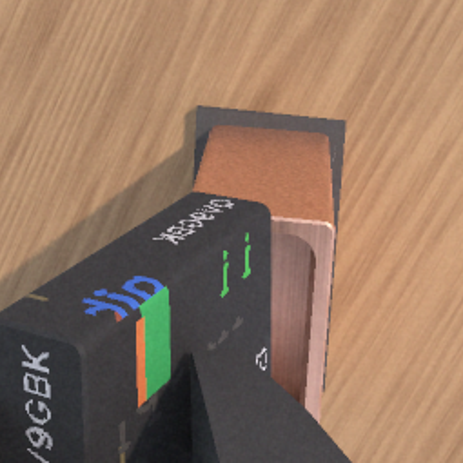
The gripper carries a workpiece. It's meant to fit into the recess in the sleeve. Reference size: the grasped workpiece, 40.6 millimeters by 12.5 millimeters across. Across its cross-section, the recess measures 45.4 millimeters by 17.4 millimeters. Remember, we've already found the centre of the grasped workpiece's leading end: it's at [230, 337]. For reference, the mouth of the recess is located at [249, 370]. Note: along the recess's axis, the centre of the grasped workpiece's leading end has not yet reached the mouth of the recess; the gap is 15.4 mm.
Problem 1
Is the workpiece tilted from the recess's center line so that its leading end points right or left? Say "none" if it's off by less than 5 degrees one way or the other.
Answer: Right
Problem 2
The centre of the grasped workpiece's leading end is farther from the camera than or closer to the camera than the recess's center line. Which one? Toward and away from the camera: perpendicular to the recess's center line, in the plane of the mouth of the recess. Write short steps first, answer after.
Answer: Leading end at [230, 337], recess at [249, 370]
Gap along the axis ≈ 15.4 mm
Pushed straight in, it lands at [237, 288]
Its miss has a component of 78.8 px closer to the camera
Scale that way ≈ 6.02 px/mm
Offset = 78.8 / 6.02 = 13.1 mm
So: Closer
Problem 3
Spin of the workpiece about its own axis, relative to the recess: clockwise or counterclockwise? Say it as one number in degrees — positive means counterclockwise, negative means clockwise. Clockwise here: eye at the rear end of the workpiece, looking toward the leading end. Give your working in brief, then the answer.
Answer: Across its leading end, its midline runs from [192, 327] to [269, 346]
Matched to the recess, that would run from [192, 325] to [269, 349]
So it's rolled about 4° counterclockwise
So: 4
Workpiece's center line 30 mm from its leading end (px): [114, 444]
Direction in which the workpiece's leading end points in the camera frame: [0.54, -0.17, 0.82]
